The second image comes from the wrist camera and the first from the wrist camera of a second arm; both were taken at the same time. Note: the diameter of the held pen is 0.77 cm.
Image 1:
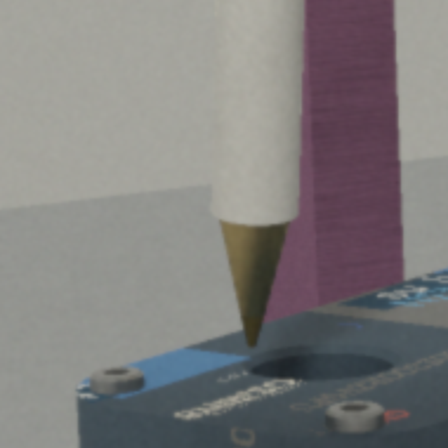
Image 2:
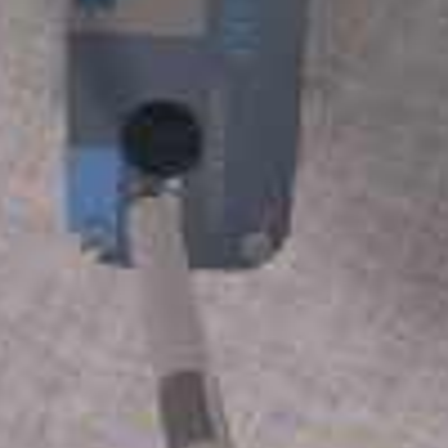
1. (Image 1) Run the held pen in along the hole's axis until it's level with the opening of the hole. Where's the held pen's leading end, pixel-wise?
(253, 374)
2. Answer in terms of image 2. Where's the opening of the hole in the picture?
(161, 140)
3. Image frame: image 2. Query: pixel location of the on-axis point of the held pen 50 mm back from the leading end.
(176, 340)
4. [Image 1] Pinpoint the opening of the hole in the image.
(321, 361)
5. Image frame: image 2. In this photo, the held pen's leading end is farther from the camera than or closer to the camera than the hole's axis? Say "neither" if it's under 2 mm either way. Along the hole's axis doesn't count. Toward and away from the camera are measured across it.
Farther
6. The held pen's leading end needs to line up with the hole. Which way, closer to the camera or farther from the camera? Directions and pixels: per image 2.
Closer
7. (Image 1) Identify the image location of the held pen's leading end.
(251, 346)
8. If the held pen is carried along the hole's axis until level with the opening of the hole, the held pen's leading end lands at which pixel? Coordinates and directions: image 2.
(145, 181)
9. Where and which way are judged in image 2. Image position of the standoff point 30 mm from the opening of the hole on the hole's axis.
(153, 207)
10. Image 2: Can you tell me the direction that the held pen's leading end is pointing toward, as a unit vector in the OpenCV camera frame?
[-0.13, -0.40, 0.91]
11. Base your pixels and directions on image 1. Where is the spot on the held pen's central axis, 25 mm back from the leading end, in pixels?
(258, 73)
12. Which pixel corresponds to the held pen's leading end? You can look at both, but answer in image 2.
(144, 186)
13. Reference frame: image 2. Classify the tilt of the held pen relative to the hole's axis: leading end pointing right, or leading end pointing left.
Left
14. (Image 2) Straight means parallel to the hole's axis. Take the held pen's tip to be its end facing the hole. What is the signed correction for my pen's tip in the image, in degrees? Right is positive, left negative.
8°
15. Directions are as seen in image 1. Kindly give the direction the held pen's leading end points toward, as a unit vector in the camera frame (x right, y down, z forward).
[-0.02, 0.97, 0.23]
